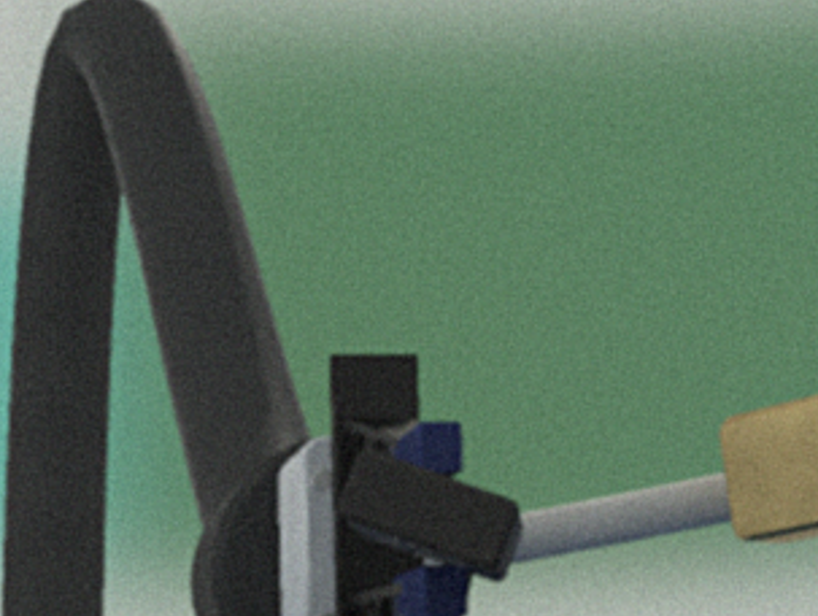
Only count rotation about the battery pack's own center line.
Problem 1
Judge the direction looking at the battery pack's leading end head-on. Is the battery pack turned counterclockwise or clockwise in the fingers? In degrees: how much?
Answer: Clockwise, 22.5 deg

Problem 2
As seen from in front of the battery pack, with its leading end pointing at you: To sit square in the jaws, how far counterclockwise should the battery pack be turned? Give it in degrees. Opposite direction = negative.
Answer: +22.5

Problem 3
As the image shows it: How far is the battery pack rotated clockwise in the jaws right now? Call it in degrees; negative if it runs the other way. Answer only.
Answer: +22.5

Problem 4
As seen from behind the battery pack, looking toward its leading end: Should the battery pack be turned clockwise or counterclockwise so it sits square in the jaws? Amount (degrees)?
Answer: Clockwise, 22.5 deg
